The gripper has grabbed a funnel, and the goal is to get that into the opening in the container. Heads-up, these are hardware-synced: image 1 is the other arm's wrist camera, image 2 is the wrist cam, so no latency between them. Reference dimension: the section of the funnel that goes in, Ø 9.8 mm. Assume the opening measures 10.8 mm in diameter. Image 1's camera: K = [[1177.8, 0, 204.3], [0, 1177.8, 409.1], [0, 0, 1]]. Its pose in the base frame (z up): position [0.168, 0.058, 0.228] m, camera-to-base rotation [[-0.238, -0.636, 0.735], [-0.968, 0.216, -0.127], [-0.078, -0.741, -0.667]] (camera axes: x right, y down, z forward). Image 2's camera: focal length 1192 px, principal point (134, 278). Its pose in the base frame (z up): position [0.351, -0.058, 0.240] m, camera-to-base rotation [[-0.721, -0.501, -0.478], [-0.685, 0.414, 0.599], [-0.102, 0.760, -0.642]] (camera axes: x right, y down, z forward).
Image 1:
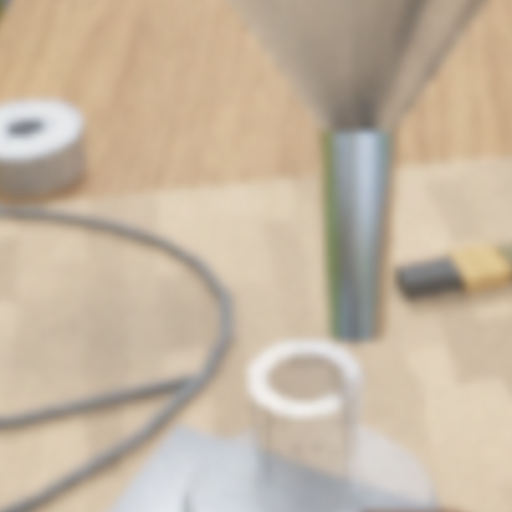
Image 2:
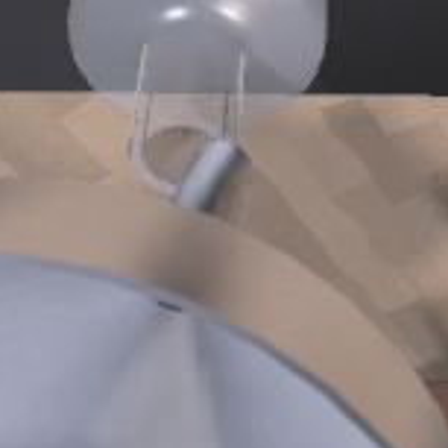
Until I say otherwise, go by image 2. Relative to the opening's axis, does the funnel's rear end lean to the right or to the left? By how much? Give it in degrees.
9° left
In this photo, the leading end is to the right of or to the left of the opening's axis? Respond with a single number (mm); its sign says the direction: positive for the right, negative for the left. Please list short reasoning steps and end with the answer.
Leading end at (222, 170), opening at (182, 156)
Gap along the axis ≈ 6.1 mm
Pushed straight in, it lands at (225, 136)
Its miss has a component of 40.5 px to the right
Scale that way ≈ 7.76 px/mm
Offset = 40.5 / 7.76 = 5.2 mm
Answer: 5.2
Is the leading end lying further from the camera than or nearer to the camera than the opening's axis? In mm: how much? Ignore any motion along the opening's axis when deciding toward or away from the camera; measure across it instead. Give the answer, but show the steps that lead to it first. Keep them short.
Image 2: leading end at (222, 170), opening at (182, 156)
Image 1: leading end at (356, 333), opening at (304, 376)
Let g be the gap along the axis, d the offset away from image 2's camera, and s the offset to the right in image 2
s ≈ 5.2 mm
In image 2 it looks 1.1 mm out along the axis: 0.69 g + 0.72 d - 0.02 s = 1.1
In image 1 it looks 5.3 mm out along the axis: 0.76 g - 0.55 d - 0.34 s = 5.3
Solving: g = 6.2 mm, d = -4.3 mm
Answer: 4.3 mm nearer
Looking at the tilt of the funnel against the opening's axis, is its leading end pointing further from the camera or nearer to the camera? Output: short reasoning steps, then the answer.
If it were straight, the funnel would be seen about 44° from end-on
It's seen about 28° from end-on
Its rear end leans 44 - 28 = 16° nearer to the camera, so its leading end points further from the camera
Answer: further
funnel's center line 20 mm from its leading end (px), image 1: (358, 177)
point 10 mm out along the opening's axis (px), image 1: (302, 316)
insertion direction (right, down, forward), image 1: [0.08, 0.74, 0.67]
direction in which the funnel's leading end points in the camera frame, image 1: [0.04, 0.92, 0.39]
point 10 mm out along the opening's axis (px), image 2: (176, 212)
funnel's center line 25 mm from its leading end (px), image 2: (180, 273)
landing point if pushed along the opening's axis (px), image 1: (355, 370)
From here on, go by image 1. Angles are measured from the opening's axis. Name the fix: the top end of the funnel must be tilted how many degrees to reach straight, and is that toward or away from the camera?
19 degrees toward the camera
